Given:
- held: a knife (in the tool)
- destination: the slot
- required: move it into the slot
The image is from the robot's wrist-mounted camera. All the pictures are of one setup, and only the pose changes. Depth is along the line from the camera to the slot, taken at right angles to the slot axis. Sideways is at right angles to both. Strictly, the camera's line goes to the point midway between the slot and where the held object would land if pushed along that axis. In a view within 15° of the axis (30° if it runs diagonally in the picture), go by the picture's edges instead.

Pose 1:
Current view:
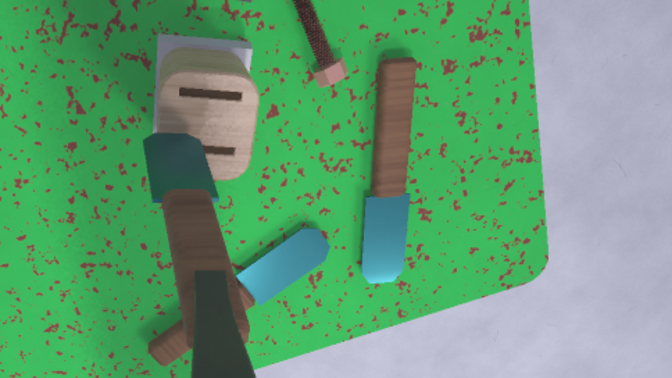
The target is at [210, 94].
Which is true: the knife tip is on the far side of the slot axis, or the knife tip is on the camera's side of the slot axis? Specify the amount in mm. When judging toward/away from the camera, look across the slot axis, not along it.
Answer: far side, 16 mm
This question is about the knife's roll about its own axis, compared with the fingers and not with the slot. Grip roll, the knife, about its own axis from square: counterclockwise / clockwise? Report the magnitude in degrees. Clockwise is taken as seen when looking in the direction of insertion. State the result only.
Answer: clockwise, 2°
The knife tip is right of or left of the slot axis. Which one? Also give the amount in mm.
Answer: left, 22 mm
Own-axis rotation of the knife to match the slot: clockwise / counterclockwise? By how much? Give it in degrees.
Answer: clockwise, 2°
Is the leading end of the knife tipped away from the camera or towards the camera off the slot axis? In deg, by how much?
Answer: towards, 10°

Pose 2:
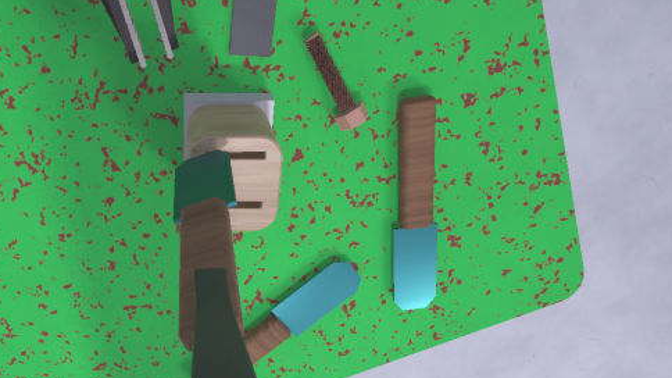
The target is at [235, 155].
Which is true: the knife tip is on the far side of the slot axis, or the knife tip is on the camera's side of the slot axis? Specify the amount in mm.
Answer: camera's side, 3 mm
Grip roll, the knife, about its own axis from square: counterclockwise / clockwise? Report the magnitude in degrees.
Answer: counterclockwise, 19°
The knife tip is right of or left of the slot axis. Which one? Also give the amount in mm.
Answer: left, 17 mm
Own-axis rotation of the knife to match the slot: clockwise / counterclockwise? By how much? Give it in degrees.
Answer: clockwise, 19°
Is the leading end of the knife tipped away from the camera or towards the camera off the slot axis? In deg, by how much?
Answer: towards, 3°

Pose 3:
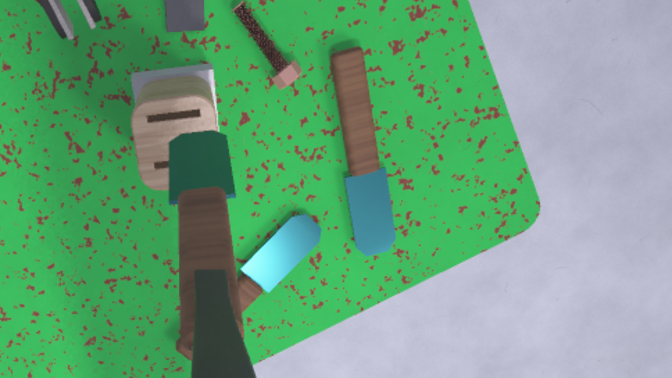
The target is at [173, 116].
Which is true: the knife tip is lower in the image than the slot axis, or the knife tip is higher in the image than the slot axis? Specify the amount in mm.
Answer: higher, 2 mm
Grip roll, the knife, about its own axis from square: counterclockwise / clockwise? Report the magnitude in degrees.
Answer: counterclockwise, 7°
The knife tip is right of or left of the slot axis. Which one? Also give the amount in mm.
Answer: right, 12 mm
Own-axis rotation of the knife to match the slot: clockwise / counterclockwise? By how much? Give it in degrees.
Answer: 0°
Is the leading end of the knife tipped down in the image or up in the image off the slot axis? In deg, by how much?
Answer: up, 11°

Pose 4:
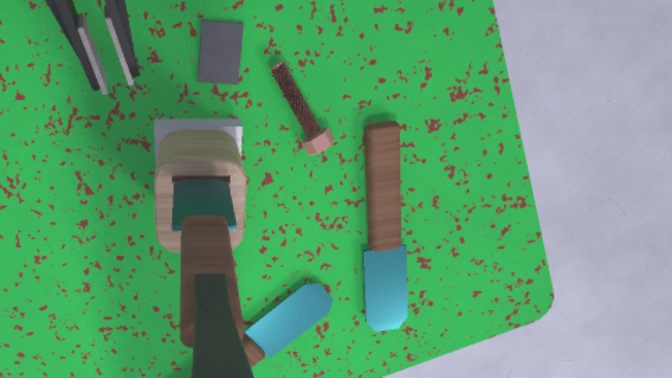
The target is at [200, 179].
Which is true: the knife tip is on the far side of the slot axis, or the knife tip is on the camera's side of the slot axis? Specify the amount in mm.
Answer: 0 mm
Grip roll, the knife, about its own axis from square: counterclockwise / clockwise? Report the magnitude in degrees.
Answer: 0°
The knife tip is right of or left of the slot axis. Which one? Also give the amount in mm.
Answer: 0 mm
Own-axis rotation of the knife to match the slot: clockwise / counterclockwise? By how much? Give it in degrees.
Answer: 0°
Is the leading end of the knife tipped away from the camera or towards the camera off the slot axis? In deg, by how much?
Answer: 0°

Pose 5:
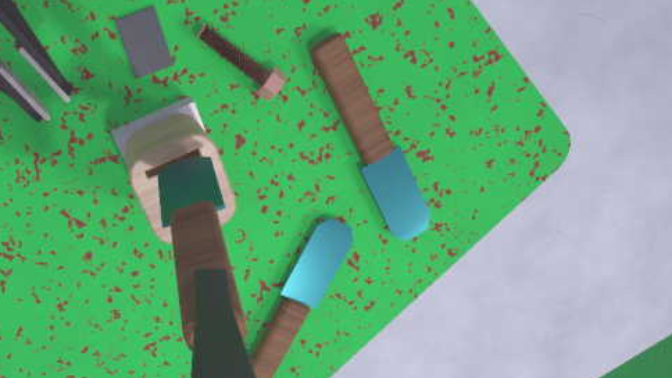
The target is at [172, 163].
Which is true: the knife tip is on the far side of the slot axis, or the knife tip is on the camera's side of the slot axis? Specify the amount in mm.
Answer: 0 mm
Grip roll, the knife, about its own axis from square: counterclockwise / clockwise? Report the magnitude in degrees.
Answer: counterclockwise, 18°
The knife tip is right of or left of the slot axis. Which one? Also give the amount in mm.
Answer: right, 5 mm
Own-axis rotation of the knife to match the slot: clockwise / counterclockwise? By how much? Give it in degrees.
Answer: counterclockwise, 4°
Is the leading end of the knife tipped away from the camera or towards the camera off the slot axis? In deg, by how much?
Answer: towards, 6°

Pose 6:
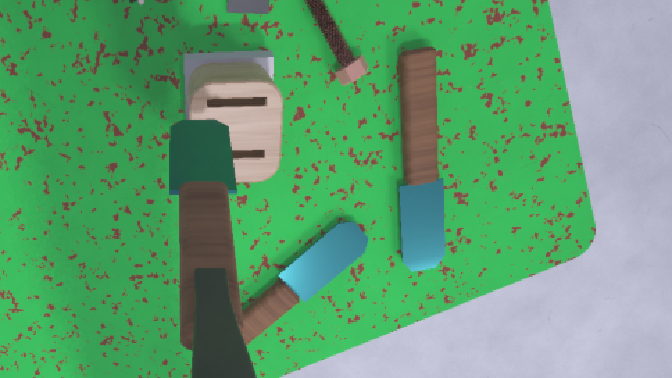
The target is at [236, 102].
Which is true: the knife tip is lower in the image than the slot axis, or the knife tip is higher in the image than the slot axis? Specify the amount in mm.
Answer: lower, 5 mm
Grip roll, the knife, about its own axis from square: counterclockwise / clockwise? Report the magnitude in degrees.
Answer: 0°
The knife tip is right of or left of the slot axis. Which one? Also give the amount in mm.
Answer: left, 19 mm
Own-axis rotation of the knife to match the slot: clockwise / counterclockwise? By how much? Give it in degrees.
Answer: counterclockwise, 2°
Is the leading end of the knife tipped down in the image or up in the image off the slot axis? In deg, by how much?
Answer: up, 14°

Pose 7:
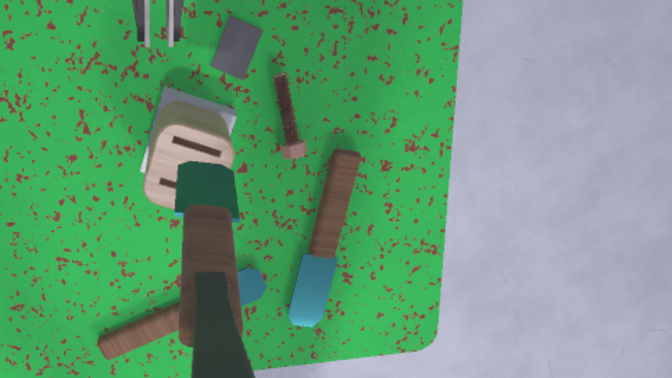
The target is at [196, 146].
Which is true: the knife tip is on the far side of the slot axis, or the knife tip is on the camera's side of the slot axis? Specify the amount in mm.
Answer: camera's side, 7 mm
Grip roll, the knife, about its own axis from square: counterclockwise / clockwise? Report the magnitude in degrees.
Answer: clockwise, 6°
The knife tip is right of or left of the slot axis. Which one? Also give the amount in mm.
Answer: right, 4 mm
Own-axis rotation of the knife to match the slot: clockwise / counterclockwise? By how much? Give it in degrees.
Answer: clockwise, 12°
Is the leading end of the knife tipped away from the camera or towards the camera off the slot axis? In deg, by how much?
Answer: towards, 4°

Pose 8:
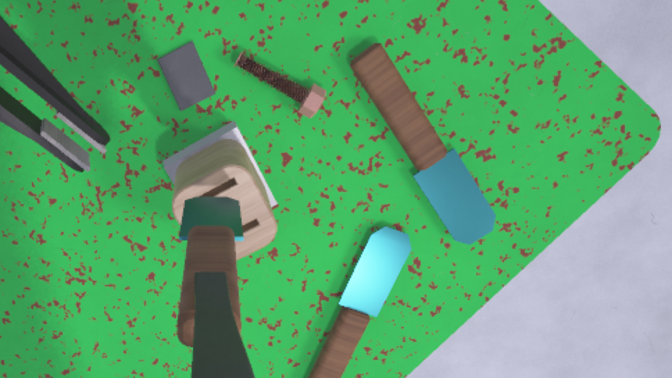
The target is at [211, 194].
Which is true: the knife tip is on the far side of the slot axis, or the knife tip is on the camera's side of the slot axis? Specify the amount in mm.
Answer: camera's side, 2 mm
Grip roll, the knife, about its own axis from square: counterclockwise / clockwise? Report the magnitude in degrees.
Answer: 0°
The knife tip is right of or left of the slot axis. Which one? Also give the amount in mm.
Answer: 0 mm
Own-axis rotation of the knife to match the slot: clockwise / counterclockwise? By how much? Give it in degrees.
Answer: counterclockwise, 30°
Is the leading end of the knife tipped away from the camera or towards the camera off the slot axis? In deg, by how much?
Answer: away, 2°
